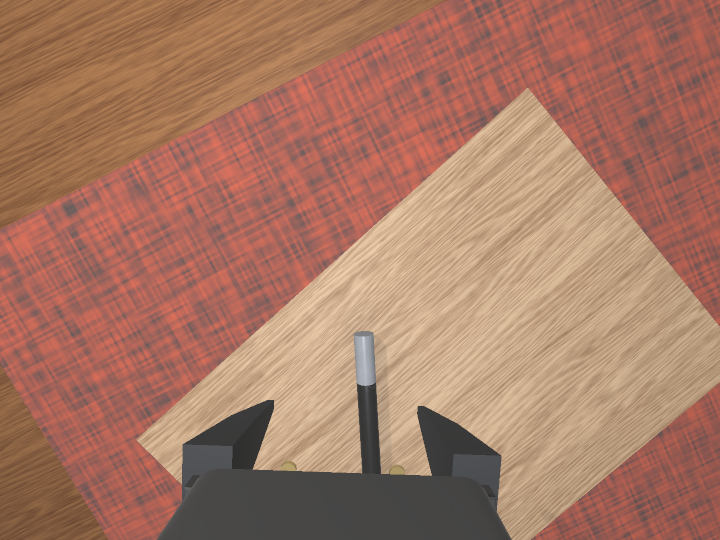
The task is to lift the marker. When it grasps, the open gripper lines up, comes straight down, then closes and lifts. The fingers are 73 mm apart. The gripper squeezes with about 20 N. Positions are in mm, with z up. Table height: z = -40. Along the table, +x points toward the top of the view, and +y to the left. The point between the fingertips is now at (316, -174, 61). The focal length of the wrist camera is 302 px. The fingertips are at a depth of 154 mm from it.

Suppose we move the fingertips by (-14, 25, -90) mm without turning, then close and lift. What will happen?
A finger hits the marker on the way in.
